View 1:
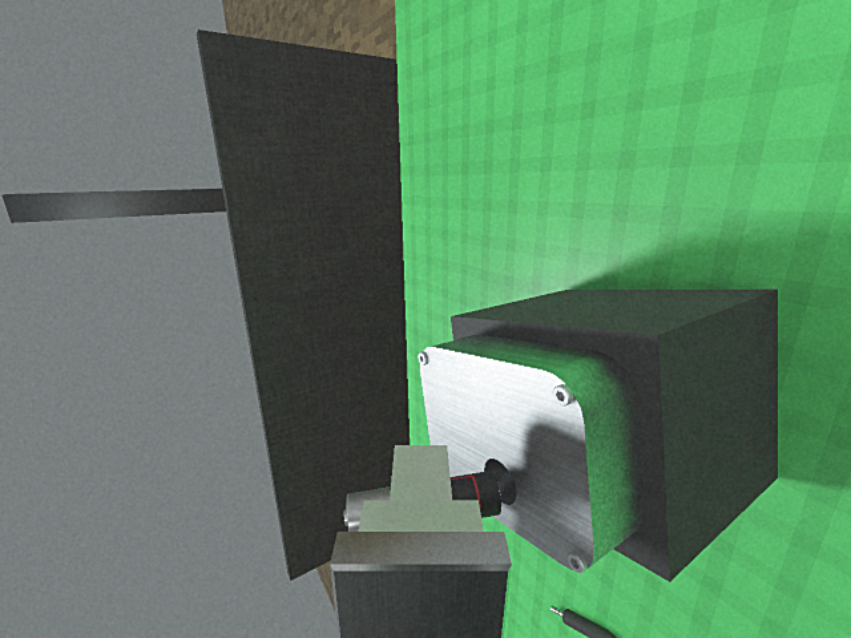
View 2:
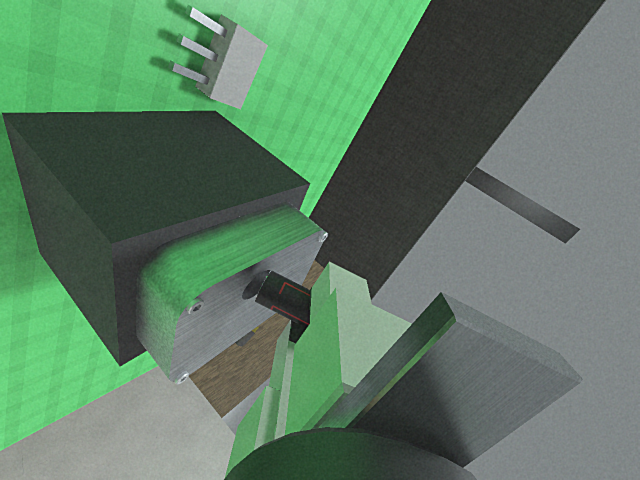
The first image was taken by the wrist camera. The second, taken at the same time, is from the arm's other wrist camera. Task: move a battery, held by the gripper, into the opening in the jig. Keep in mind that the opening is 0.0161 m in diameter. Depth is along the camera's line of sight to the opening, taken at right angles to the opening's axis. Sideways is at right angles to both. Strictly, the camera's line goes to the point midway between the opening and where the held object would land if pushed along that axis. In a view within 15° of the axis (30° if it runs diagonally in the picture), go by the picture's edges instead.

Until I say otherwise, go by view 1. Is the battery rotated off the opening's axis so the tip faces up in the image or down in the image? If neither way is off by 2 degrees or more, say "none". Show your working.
Tip at [495, 492]
50 mm back along its center line: [348, 517]
If it were straight, that would be at [362, 563]
The difference has a component of 50.1 px up in the image
At about 3.56 px/mm, that's 50.1 / 3.56 = 14.1 mm
Its rear end leans asin(14.1 / 50) = 16° that way, so its tip points down in the image
=> Down
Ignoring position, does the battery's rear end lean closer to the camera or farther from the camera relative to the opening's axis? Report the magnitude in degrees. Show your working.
If it were straight, the battery would be seen about 58° from end-on
It's seen about 76° from end-on
Its rear end leans 76 - 58 = 18° farther from the camera, so its tip points closer to the camera
=> Farther, 18 degrees
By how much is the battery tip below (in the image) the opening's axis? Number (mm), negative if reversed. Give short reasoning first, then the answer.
Tip at [495, 492], opening at [499, 481]
Gap along the axis ≈ 2.8 mm
Pushed straight in, it lands at [501, 489]
Its miss has a component of 7.5 px down in the image
Scale that way ≈ 3.15 px/mm
Offset = 7.5 / 3.15 = 2.4 mm
=> 2.4
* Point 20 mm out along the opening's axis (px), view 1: [453, 505]
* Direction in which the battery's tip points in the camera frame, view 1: [0.99, -0.11, 0.13]
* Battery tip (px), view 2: [262, 285]
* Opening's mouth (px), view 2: [257, 284]
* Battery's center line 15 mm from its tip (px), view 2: [295, 302]
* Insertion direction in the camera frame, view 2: [-0.73, -0.61, 0.32]
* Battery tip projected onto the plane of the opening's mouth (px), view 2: [258, 281]
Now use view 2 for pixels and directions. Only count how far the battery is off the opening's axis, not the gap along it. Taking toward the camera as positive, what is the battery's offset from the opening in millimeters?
2.4 mm
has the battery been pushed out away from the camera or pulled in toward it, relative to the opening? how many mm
pulled in toward the camera, 2.4 mm
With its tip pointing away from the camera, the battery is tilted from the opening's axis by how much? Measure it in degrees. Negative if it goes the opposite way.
-17
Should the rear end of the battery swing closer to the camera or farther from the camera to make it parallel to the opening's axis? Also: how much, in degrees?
Closer, 17 degrees
